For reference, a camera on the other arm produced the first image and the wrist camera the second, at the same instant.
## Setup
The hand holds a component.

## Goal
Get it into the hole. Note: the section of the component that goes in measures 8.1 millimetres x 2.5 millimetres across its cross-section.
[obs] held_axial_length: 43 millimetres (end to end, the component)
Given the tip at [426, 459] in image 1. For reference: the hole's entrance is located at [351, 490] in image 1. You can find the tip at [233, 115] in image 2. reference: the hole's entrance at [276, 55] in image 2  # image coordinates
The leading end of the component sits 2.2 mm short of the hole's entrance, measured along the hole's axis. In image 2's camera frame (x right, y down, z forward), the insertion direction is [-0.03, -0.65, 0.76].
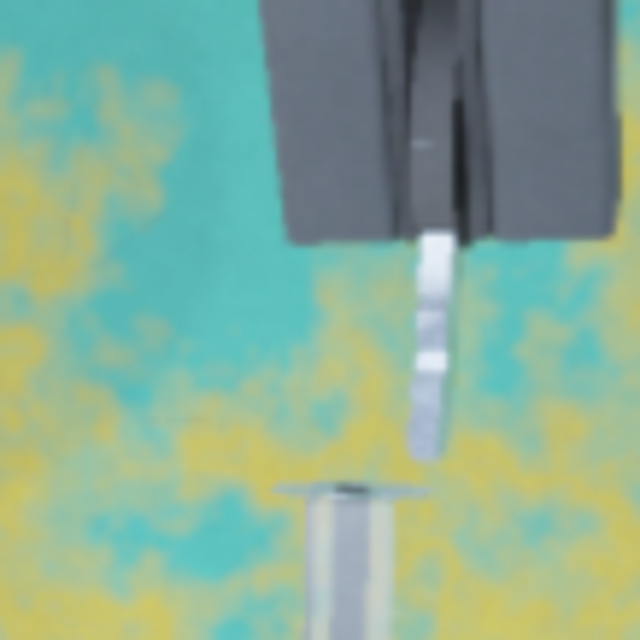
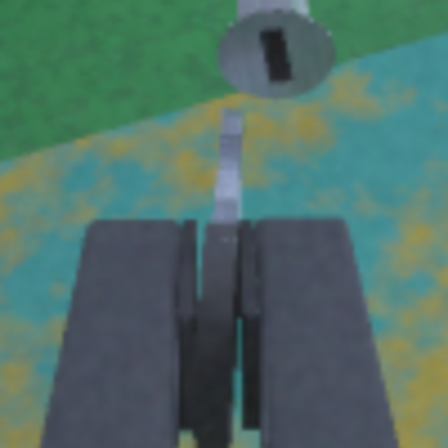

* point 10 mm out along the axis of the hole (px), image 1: [353, 372]
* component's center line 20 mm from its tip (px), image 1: [445, 234]
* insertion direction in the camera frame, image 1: [-0.01, 1.00, 0.09]
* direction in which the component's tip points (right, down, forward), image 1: [-0.09, 1.00, -0.02]
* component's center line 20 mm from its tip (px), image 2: [224, 253]
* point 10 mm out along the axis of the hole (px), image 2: [278, 114]
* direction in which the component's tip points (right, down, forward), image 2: [0.03, -0.73, 0.68]
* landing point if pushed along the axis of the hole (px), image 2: [233, 102]
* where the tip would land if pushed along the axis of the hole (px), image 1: [425, 484]
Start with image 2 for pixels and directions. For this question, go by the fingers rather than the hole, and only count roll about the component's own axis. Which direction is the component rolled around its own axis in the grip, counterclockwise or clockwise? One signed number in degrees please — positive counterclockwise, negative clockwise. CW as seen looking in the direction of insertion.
0
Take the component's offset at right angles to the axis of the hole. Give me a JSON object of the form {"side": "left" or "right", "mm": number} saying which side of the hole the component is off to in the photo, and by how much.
{"side": "left", "mm": 5}
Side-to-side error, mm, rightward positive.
-5 mm
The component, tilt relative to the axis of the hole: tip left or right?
right
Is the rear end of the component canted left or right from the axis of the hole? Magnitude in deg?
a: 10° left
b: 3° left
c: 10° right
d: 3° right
b
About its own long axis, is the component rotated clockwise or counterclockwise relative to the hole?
clockwise
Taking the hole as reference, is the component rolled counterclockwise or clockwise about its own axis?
clockwise
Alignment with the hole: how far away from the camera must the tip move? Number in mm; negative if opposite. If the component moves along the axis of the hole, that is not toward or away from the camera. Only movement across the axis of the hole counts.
-7
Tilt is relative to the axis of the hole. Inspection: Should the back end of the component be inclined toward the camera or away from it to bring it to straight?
The back end should be inclined 7° toward the camera.
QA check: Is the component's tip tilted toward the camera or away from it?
The tip is tilted 7° toward the camera.
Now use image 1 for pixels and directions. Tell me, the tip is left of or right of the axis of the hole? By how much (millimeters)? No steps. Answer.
6 mm right
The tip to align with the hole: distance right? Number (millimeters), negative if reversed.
-6
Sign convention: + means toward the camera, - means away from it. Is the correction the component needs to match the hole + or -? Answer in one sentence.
The correction is +.
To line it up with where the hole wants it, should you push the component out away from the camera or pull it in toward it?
Pull in
